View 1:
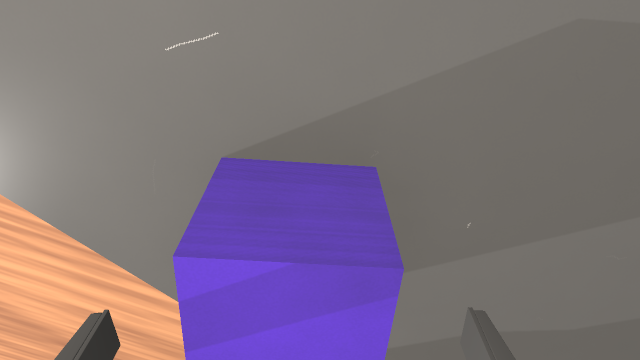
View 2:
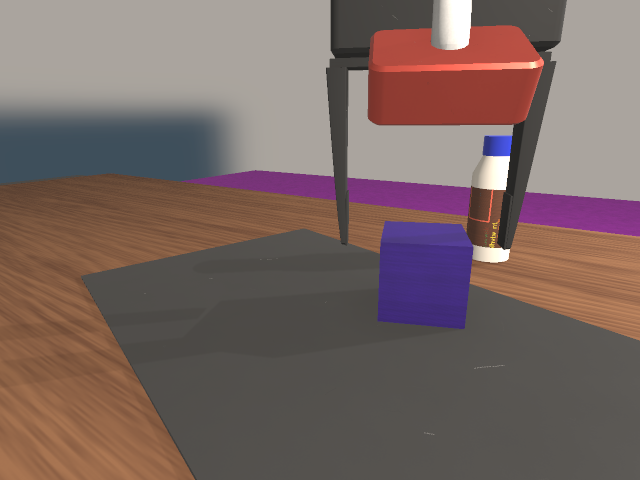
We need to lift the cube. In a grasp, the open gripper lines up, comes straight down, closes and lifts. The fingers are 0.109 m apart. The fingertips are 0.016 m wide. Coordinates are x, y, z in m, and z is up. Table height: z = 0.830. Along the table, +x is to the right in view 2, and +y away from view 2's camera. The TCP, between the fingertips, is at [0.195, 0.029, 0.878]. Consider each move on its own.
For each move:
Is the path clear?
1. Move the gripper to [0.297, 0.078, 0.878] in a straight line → No
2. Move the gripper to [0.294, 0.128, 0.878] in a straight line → Yes
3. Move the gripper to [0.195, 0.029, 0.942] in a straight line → Yes
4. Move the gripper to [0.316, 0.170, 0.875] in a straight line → Yes
